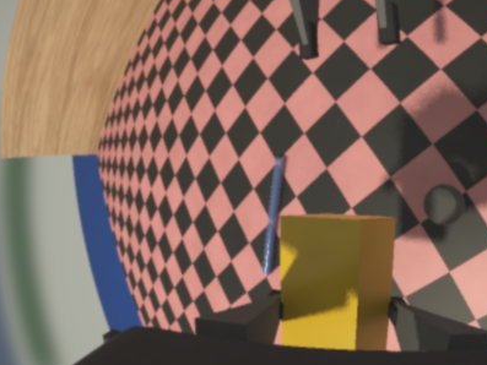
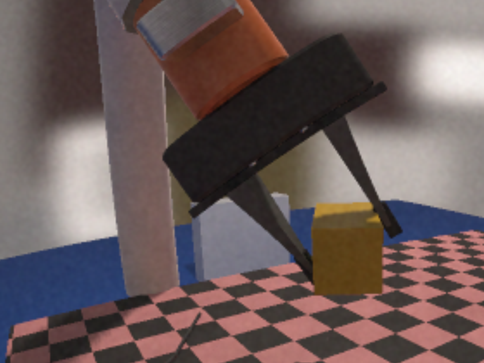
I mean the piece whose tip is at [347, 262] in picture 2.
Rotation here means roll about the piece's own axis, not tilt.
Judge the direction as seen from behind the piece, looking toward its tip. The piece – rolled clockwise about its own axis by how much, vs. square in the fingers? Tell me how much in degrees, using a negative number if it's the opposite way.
-32
